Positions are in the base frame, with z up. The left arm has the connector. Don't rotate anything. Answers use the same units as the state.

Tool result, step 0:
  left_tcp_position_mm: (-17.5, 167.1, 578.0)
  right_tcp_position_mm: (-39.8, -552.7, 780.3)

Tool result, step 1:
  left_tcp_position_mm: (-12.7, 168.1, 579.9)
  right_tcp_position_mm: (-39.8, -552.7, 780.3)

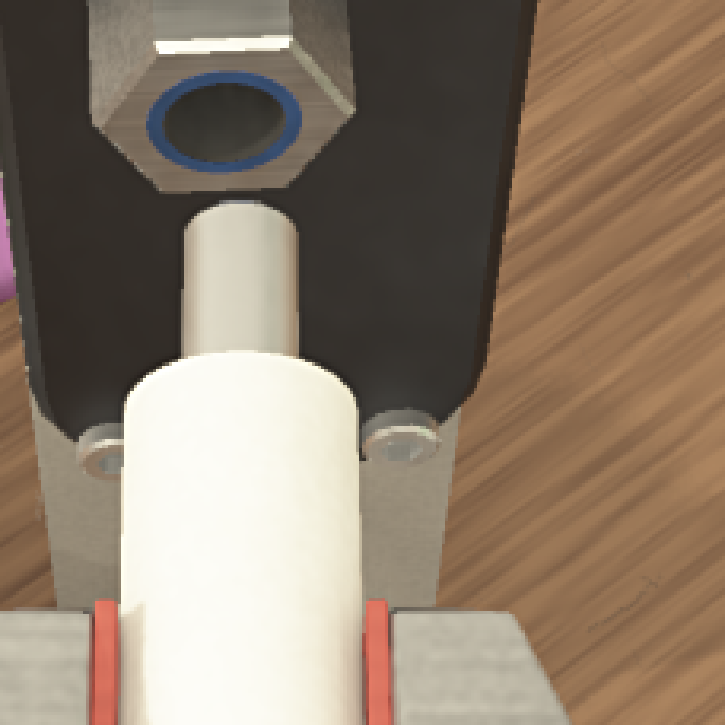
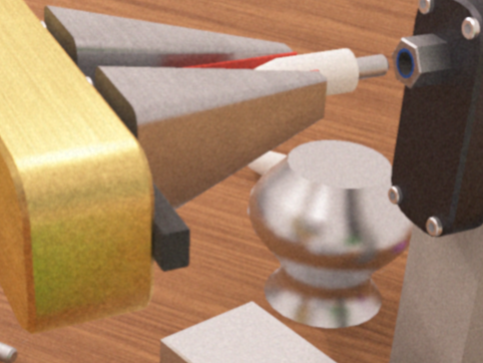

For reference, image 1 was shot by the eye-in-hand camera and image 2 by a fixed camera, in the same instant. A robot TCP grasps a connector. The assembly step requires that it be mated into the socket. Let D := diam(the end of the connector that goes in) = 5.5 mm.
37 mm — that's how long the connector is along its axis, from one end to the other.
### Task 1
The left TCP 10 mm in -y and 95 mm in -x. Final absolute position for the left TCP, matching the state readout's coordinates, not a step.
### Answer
(-107.7, 158.1, 579.9)
